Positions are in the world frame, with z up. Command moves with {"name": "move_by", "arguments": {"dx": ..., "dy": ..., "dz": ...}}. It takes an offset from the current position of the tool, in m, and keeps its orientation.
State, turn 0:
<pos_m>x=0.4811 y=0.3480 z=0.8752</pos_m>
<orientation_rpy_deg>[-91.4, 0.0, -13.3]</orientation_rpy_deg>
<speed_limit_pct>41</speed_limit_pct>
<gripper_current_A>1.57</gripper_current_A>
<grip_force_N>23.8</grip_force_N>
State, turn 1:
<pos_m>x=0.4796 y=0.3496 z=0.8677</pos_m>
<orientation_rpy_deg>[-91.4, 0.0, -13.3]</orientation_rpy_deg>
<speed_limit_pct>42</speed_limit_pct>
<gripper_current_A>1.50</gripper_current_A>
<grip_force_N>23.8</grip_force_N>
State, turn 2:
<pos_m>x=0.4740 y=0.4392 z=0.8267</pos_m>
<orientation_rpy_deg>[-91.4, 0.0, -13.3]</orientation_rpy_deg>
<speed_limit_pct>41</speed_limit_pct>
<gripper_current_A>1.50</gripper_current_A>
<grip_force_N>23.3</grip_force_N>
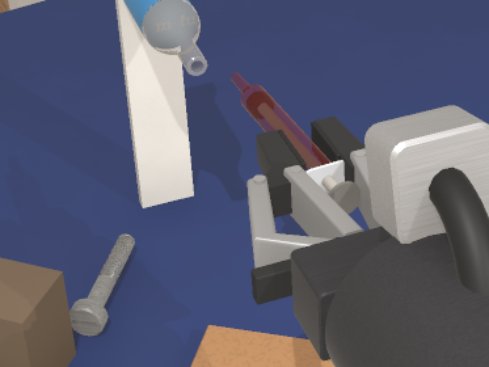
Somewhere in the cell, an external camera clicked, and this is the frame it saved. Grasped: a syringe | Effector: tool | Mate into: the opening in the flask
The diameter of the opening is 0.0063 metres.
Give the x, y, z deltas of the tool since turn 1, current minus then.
x=-0.0056 y=0.0896 z=-0.0410
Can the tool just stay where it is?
{"name": "move_by", "arguments": {"dx": 0.0000, "dy": 0.0000, "dz": 0.0000}}
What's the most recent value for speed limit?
41%
